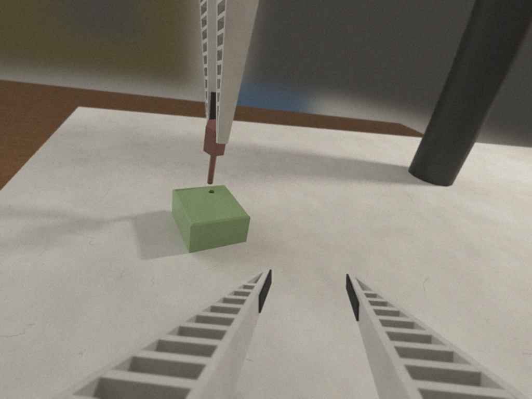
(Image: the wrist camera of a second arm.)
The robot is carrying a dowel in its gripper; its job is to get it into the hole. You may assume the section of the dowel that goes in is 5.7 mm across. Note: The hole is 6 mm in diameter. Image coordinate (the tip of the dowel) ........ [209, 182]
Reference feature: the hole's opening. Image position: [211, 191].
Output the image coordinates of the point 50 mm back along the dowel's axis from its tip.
[215, 140]
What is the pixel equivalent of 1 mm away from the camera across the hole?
0.5
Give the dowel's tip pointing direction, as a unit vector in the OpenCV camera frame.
[-0.24, 0.65, 0.72]
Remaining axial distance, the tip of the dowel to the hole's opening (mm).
2.9 mm
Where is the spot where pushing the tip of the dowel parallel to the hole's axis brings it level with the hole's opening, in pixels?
[209, 185]
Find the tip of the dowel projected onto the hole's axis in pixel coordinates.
[211, 188]
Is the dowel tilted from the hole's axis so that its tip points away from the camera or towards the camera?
Away
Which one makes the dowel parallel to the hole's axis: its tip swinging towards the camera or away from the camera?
Towards
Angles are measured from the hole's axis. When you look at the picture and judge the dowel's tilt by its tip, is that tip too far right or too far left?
The tip is too far left.
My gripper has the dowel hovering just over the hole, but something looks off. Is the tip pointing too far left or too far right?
Too far left.
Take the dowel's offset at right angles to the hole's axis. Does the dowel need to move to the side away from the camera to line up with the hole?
No
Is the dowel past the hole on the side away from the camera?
Yes
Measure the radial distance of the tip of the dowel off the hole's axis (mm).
11.7 mm
